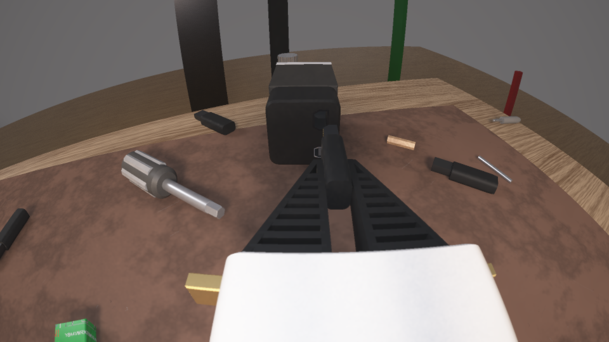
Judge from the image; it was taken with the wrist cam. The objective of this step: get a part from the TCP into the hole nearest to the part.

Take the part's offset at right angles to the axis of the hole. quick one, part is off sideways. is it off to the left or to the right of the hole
to the right
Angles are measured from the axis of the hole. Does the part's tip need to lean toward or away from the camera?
It needs to lean toward the camera.
